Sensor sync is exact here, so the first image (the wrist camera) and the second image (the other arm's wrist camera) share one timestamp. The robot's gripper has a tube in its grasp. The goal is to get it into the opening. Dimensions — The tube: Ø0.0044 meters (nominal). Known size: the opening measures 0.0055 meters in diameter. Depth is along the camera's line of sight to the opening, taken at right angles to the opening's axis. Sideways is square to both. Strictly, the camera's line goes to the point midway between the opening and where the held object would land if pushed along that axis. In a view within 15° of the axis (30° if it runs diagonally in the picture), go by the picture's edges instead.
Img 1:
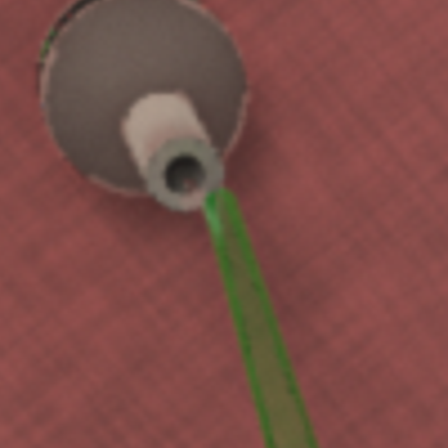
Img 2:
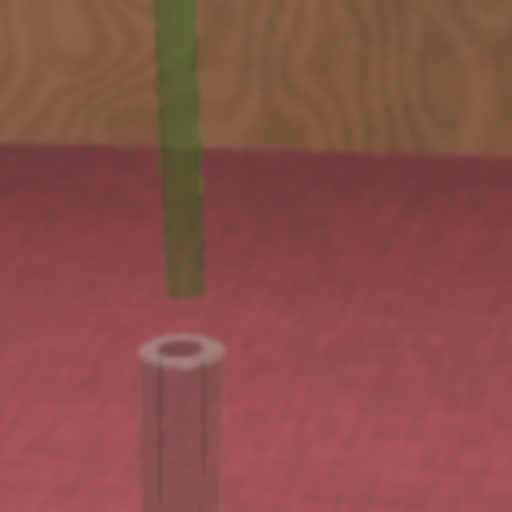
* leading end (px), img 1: (220, 205)
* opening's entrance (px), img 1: (184, 174)
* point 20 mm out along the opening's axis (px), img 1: (203, 212)
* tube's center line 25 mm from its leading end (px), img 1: (237, 260)
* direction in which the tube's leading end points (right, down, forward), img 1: [0.08, -0.24, 0.97]
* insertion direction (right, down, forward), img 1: [0.03, -0.23, 0.97]
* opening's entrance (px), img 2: (181, 348)
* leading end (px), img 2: (185, 293)
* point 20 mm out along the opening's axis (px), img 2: (181, 177)
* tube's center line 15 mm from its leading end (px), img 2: (180, 157)
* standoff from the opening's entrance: 8.2 mm
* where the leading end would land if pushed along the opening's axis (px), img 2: (185, 362)
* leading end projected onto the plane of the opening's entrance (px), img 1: (212, 190)
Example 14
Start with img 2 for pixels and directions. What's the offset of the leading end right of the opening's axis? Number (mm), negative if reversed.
0.5
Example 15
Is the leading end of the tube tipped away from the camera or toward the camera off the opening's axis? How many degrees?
toward, 2°
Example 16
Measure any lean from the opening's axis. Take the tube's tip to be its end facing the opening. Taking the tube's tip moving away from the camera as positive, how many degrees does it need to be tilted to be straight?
2°
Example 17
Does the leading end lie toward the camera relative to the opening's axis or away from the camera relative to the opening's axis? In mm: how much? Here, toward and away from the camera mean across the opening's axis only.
toward, 4.3 mm
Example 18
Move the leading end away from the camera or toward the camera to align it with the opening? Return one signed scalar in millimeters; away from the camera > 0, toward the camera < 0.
4.3
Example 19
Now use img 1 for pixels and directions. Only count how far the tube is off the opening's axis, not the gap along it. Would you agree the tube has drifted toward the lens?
No
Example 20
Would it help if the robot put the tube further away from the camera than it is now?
No
